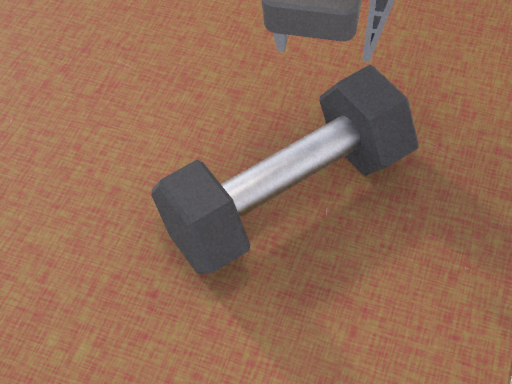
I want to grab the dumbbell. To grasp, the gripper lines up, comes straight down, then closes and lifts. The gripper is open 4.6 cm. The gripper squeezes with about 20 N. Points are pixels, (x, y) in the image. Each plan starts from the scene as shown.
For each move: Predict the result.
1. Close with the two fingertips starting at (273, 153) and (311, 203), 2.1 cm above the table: It's held firmly, and lifts cleanly.
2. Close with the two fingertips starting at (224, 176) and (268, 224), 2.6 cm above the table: It swings in the fingers, since they grip too far from its center of mass.
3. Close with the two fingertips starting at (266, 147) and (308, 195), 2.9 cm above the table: It's held firmly, and lifts cleanly.
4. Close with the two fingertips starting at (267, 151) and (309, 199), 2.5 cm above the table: It's held firmly, and lifts cleanly.
